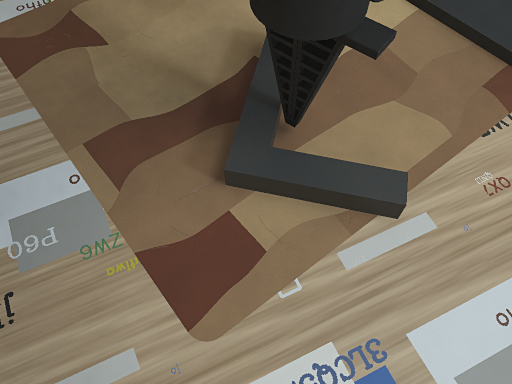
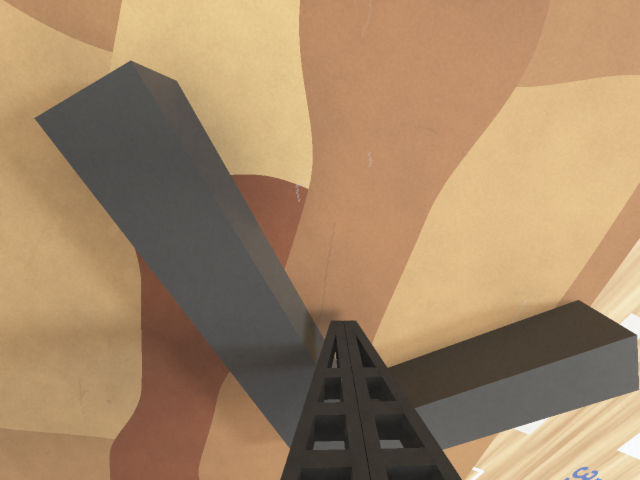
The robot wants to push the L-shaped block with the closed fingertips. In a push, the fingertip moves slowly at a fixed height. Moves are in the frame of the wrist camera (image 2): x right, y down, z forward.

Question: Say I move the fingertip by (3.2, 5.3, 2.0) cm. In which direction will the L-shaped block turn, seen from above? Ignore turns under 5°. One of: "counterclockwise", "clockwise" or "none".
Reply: none

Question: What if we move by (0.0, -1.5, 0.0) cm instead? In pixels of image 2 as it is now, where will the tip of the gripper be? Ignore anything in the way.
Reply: (343, 287)

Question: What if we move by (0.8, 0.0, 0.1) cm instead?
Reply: (363, 327)

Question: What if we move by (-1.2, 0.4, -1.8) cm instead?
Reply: (309, 362)

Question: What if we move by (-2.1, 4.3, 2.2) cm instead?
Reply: (291, 408)
